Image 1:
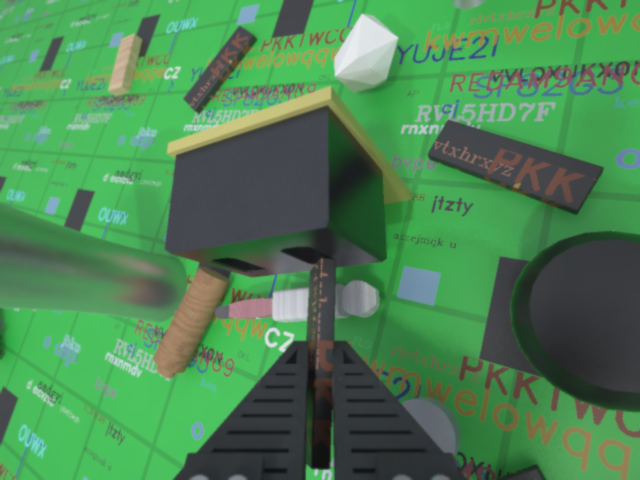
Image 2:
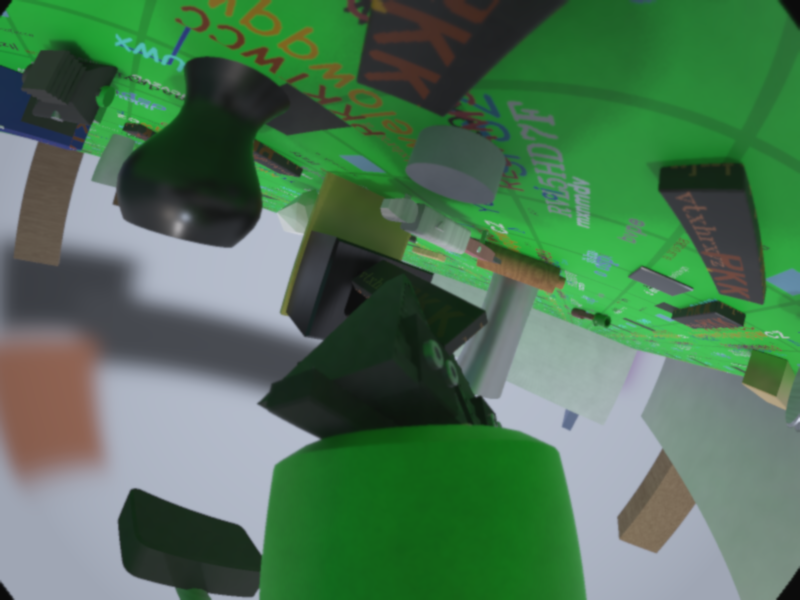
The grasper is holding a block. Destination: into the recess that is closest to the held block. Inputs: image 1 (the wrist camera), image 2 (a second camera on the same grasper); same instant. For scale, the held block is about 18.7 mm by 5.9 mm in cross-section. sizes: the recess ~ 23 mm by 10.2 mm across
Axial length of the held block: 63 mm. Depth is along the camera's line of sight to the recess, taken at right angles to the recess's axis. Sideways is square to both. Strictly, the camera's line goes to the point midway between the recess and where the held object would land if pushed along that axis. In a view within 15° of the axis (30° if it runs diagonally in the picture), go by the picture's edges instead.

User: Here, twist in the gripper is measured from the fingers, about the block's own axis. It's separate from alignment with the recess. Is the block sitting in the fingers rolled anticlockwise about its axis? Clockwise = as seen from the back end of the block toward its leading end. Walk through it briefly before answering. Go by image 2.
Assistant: Across its leading end, its midline runs from (353, 285) to (385, 263)
Square in the fingers, that would run from (355, 288) to (383, 260)
So it's rolled about 13° clockwise
=> no

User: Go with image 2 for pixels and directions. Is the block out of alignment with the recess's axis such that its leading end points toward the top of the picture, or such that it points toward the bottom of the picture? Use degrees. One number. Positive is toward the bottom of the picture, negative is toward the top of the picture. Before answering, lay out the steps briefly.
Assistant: Leading end at (369, 274)
50 mm back along its center line: (439, 316)
If it were straight, that would be at (442, 306)
The difference has a component of 10.3 px toward the bottom of the picture
At about 2.99 px/mm, that's 10.3 / 2.99 = 3.4 mm
Its back end leans asin(3.4 / 50) = 4° that way, so its leading end points toward the top of the picture
=> -4

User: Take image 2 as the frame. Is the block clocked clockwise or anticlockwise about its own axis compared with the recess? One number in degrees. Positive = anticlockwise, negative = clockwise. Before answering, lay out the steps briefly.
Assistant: Across its leading end, its midline runs from (353, 285) to (385, 263)
Matched to the recess, that would run from (362, 292) to (377, 255)
So it's rolled about 41° clockwise
=> -41
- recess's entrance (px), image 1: (309, 256)
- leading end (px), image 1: (322, 265)
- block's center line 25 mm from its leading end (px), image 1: (319, 335)
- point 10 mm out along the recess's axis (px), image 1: (309, 285)
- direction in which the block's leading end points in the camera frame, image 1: [0.04, -0.94, 0.35]
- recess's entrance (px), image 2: (360, 294)
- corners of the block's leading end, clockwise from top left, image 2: (350, 280), (383, 258), (387, 268), (355, 290)
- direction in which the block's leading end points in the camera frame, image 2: [-0.53, -0.35, 0.77]
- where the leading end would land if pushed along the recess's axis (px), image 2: (368, 273)
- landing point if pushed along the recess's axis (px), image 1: (322, 262)
